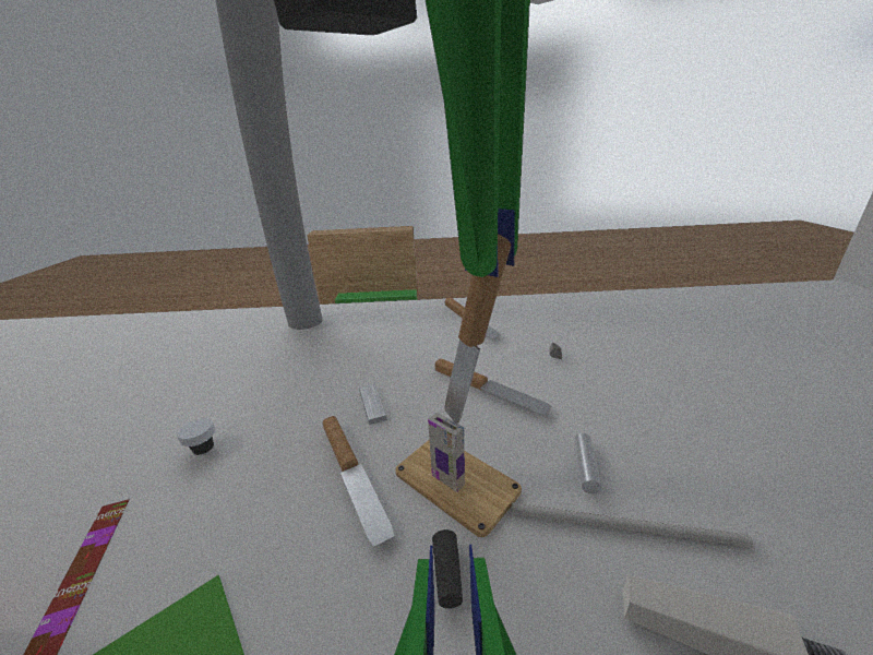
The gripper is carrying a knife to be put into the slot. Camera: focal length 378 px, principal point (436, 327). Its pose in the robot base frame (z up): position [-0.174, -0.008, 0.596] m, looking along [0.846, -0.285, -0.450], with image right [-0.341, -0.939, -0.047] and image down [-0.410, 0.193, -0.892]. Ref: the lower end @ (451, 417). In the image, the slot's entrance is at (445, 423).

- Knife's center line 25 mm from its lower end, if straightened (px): (450, 389)
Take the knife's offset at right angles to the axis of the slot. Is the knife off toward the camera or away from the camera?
away from the camera
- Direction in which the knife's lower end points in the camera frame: [-0.14, 0.79, 0.60]
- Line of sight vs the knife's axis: 41°
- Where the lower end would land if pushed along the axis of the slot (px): (451, 419)
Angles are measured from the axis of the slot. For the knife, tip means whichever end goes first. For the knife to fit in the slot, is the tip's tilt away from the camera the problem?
Yes
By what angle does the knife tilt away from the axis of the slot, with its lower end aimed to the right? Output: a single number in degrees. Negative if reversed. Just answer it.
-11
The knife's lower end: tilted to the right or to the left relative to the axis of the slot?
Left
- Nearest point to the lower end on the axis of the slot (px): (445, 421)
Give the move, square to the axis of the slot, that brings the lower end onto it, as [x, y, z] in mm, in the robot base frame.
[-2.1, 5.2, 0.0]
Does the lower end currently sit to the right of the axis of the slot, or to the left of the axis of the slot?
Right
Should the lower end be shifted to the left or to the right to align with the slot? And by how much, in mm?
4.2 mm left
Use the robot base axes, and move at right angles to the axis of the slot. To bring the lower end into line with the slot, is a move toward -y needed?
No
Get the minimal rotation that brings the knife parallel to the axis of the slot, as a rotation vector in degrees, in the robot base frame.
[-7, 13, 0]
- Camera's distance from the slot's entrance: 28.6 cm
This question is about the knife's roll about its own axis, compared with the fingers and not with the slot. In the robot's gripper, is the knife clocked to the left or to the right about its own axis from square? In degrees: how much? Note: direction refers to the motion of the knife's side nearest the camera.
16° left
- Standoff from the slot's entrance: 2.0 mm
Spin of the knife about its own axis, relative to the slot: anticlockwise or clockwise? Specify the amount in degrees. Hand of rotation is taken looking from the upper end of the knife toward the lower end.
13° clockwise
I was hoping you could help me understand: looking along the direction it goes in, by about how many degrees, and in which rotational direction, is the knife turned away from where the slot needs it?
13° clockwise
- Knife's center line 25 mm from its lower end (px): (457, 394)
